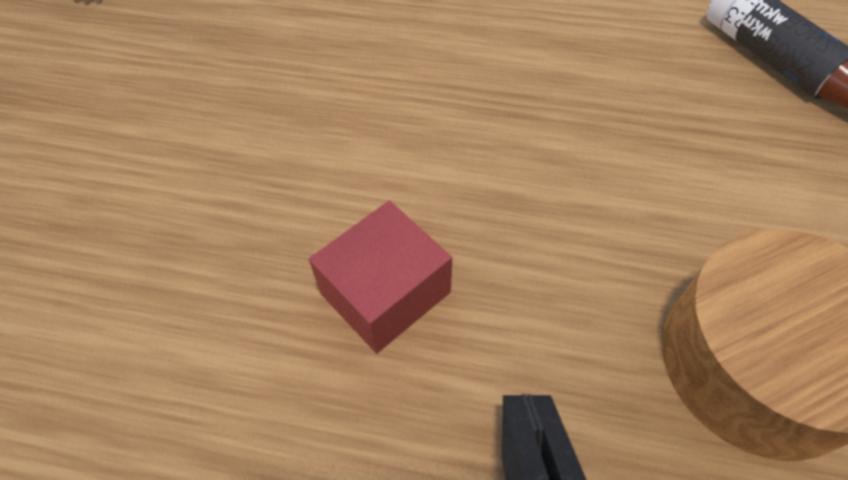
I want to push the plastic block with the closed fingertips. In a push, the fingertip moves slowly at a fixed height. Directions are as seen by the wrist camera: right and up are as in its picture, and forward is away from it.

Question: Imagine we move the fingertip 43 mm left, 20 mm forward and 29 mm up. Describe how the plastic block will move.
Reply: It slides, and turns clockwise by about 50° (seen from above).

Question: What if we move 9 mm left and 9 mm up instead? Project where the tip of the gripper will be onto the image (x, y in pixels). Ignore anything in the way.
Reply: (490, 388)

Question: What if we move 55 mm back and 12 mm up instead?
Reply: (584, 458)
